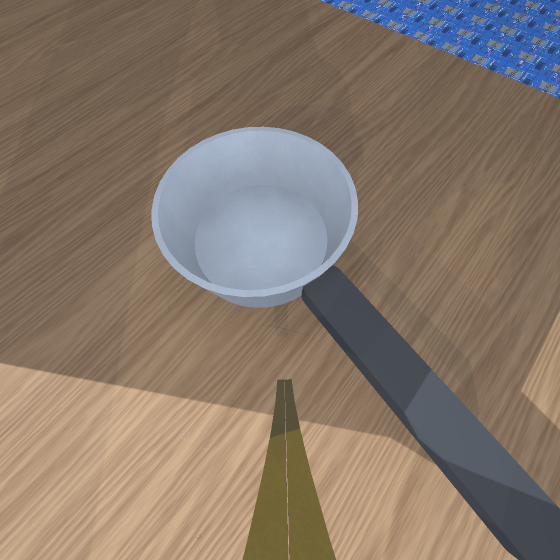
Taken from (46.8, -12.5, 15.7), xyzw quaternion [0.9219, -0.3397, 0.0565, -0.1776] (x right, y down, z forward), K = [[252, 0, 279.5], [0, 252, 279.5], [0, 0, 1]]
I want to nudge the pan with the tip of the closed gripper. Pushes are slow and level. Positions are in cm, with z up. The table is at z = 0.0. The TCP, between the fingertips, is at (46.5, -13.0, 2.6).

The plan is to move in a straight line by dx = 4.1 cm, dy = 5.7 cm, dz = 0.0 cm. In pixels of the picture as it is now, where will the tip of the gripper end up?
(273, 258)

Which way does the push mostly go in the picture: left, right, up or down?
up

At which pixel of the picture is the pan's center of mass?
(270, 240)

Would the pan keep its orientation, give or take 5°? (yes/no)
yes
